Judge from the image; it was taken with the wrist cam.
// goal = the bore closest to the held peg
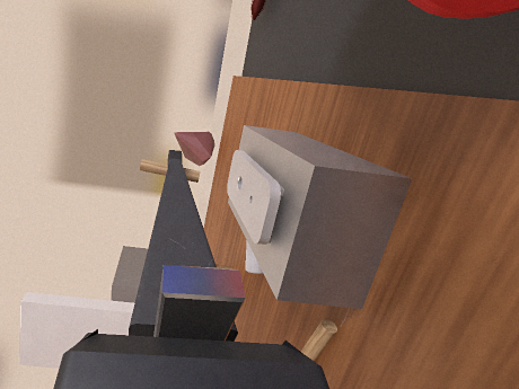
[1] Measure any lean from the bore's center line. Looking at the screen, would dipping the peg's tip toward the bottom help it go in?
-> No
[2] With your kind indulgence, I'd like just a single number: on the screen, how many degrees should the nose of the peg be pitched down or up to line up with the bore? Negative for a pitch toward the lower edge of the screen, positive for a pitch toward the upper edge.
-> +4.9°
